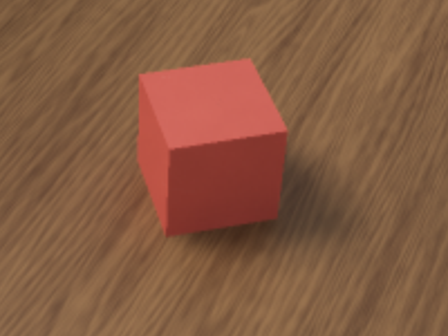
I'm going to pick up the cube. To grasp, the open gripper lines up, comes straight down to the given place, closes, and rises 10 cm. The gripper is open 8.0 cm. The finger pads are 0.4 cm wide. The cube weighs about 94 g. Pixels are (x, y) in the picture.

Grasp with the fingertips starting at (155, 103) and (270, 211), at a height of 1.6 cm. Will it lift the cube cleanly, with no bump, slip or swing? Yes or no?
Yes
